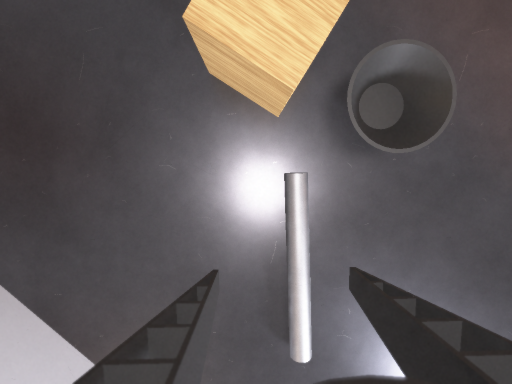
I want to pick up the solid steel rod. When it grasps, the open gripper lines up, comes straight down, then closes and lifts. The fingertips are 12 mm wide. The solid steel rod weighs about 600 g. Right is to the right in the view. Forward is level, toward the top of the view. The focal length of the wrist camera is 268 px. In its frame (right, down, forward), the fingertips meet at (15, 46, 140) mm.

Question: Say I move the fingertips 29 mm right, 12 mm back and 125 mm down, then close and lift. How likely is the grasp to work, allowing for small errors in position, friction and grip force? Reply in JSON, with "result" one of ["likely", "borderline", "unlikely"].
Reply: {"result": "borderline"}

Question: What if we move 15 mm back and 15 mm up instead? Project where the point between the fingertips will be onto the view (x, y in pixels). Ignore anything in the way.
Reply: (287, 324)

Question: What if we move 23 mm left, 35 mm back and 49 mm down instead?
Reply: (243, 296)

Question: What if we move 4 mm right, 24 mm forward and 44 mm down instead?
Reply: (283, 217)

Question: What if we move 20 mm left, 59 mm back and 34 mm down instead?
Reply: (247, 341)
